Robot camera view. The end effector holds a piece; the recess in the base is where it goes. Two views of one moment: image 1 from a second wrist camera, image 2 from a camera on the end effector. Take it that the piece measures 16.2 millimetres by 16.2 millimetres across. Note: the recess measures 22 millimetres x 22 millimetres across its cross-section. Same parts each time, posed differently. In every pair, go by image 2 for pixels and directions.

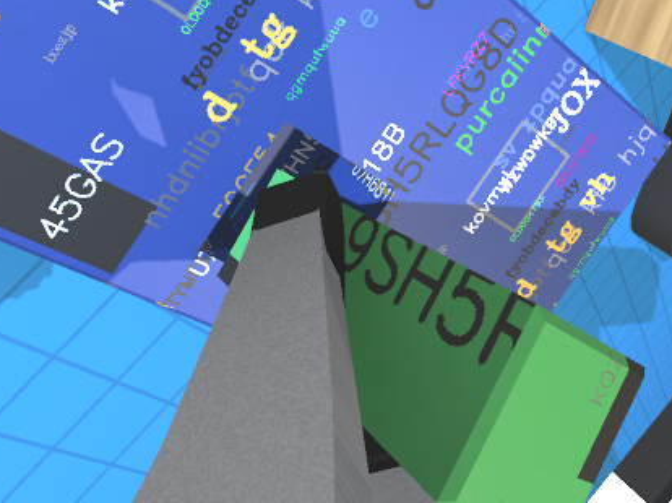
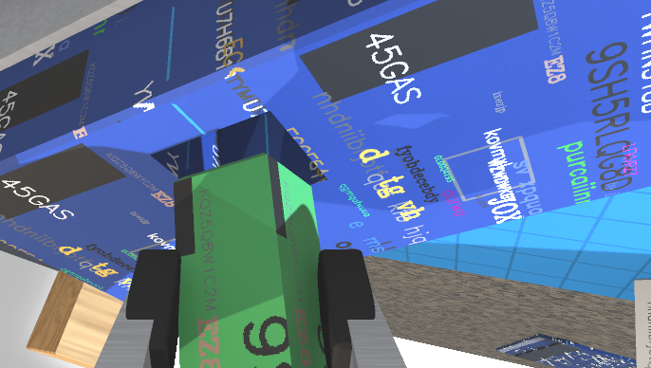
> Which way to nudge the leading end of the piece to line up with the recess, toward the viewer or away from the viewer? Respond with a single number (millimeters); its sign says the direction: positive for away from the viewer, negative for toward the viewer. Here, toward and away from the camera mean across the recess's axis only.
3.3
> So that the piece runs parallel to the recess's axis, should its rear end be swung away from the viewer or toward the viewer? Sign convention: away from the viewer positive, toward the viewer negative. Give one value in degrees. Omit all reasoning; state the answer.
-11
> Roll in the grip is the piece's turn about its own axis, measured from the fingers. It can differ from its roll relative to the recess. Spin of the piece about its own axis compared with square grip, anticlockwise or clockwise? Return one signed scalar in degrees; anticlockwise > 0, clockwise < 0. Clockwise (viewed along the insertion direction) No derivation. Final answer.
28
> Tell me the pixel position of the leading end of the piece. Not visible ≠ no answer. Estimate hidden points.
(244, 179)
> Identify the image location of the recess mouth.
(242, 167)
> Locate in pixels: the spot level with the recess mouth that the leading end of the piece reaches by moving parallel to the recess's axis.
(243, 156)
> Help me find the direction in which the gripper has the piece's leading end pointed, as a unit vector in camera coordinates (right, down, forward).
[-0.09, -0.89, 0.44]

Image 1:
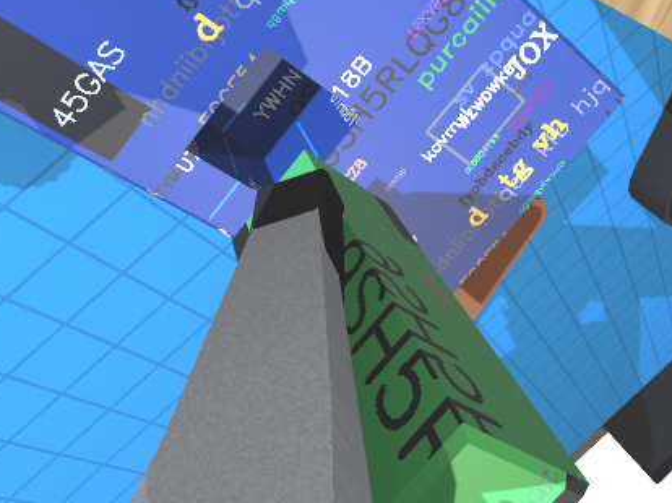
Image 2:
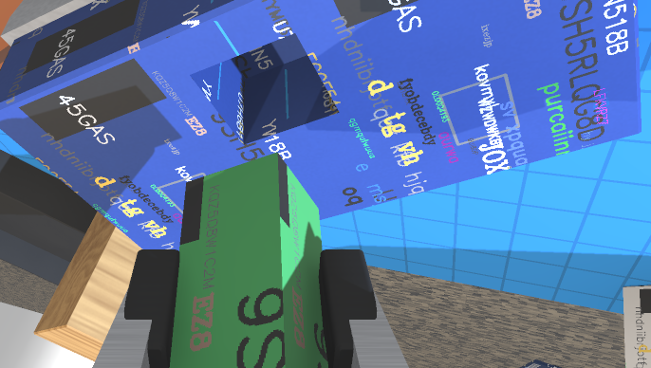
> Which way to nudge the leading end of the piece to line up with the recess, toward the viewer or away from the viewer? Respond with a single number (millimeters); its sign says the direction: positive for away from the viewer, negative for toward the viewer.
1.2
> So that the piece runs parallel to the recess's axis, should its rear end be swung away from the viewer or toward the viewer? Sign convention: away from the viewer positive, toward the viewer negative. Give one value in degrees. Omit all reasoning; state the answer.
0
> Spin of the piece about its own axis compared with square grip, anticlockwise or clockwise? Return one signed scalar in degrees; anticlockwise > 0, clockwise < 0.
27
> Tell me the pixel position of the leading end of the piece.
(254, 191)
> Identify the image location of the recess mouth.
(266, 94)
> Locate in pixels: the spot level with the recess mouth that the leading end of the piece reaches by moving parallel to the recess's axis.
(255, 89)
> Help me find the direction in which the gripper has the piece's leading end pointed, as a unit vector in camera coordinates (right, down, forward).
[0.01, -0.74, 0.68]

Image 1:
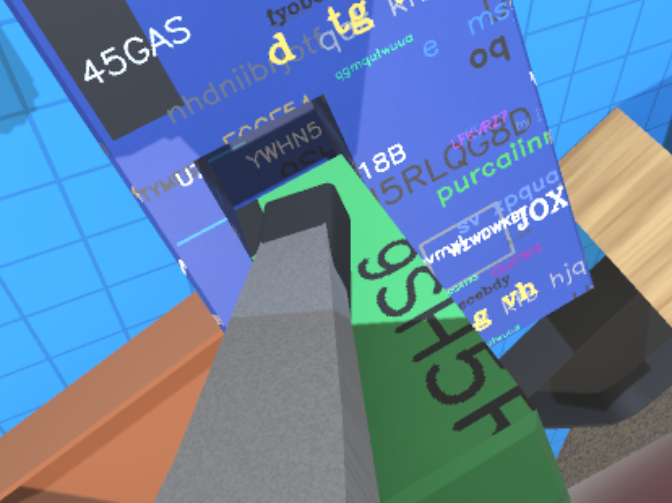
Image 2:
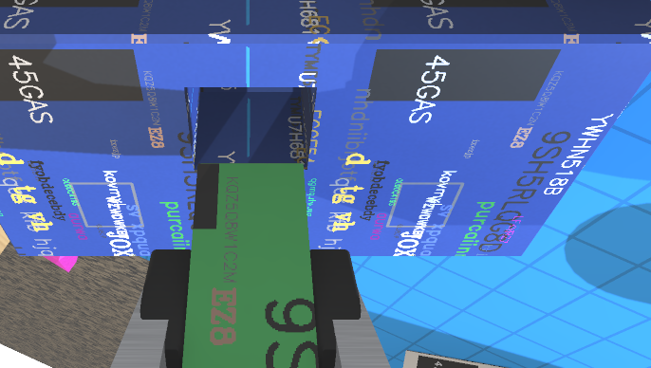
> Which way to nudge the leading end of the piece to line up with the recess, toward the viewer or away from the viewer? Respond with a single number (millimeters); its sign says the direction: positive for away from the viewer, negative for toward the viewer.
0.0
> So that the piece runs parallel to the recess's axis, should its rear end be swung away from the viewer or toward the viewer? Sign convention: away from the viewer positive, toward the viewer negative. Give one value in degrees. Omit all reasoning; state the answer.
0
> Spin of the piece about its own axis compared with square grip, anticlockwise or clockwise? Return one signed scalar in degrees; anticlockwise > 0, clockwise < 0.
0
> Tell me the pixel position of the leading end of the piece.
(250, 190)
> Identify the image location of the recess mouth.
(250, 131)
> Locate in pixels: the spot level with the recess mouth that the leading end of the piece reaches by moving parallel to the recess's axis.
(250, 131)
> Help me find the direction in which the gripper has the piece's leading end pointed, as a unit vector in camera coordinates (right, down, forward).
[0.00, -0.75, 0.66]

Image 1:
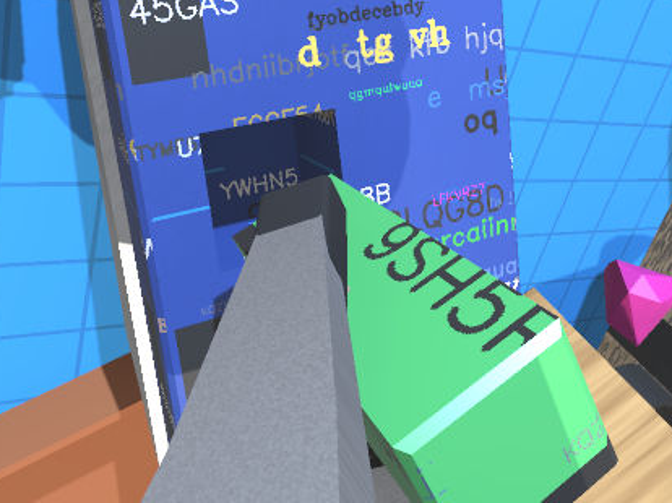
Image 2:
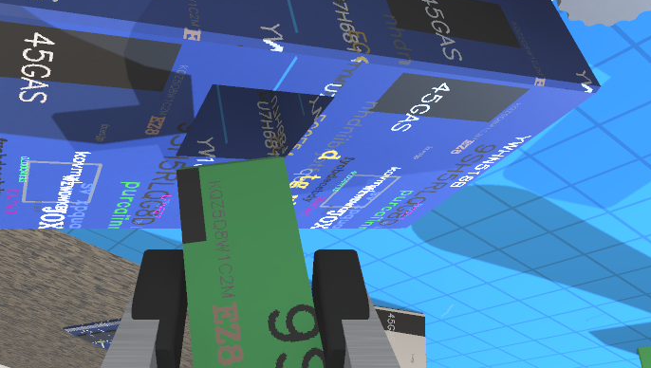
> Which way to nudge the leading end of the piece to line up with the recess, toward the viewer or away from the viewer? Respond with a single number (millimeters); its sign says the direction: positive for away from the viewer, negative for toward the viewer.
3.2
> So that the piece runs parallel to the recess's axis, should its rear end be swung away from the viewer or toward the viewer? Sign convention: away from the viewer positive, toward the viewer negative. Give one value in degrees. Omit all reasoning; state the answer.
2
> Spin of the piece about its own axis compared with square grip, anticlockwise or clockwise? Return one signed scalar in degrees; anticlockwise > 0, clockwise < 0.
-1
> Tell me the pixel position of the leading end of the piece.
(230, 184)
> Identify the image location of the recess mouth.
(252, 127)
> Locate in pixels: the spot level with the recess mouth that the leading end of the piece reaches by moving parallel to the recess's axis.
(221, 123)
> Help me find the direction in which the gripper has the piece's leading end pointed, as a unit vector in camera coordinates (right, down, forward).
[-0.14, -0.84, 0.53]

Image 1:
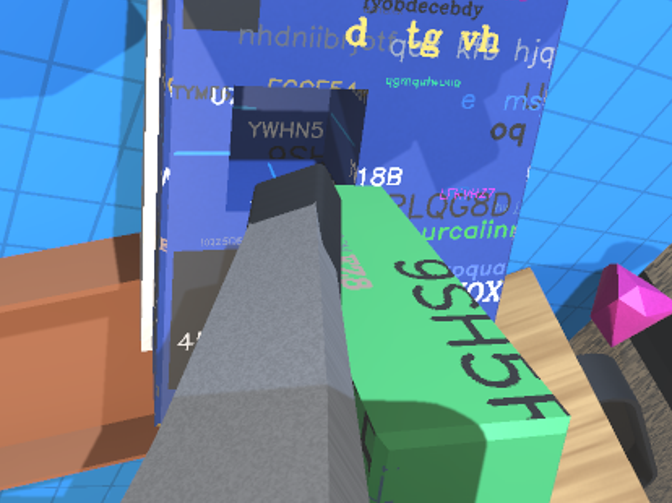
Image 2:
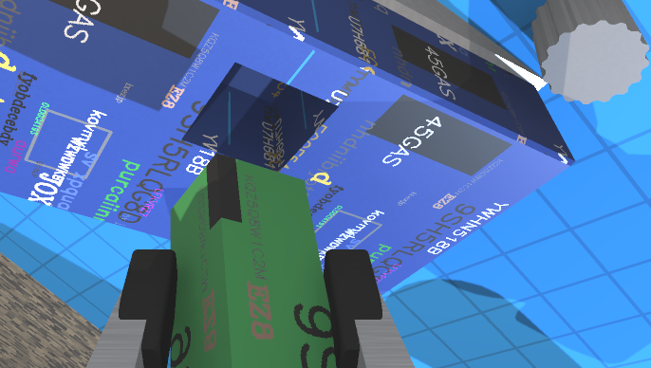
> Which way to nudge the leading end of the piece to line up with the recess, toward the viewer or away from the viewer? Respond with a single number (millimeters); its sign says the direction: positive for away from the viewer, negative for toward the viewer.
2.8
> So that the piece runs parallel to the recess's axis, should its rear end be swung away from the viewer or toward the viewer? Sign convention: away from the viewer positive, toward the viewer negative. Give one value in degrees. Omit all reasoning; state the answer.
-1
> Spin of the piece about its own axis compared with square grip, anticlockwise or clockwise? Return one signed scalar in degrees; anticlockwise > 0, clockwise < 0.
-31
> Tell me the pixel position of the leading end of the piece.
(235, 191)
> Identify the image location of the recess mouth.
(258, 123)
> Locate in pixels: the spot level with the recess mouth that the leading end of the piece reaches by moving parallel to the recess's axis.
(235, 113)
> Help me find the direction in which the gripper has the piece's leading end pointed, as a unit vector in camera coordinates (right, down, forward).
[-0.09, -0.74, 0.67]

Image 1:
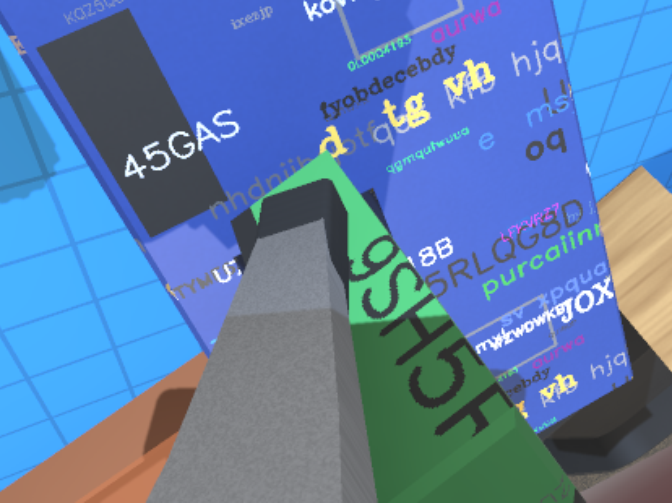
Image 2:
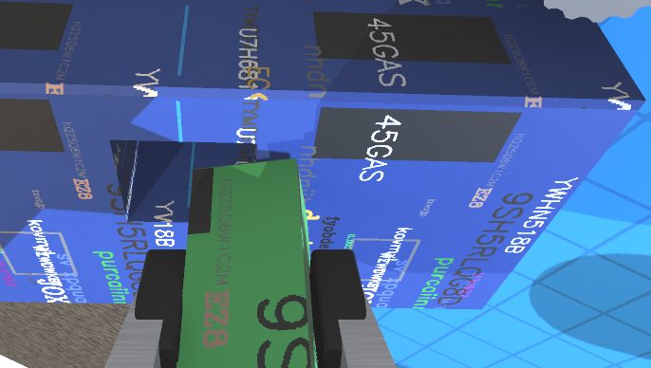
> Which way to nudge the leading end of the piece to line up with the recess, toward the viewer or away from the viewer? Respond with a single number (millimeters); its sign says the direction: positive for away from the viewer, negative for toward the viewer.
-0.4
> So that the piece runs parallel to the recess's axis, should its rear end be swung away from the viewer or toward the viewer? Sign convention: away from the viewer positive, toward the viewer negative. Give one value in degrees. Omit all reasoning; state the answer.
0
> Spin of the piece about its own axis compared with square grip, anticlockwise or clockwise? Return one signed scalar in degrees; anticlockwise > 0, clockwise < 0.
10
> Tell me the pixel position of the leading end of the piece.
(252, 190)
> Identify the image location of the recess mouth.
(186, 185)
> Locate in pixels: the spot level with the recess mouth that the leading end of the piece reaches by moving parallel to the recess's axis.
(252, 189)
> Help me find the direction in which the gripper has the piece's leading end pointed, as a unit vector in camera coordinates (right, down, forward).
[0.00, -0.75, 0.66]
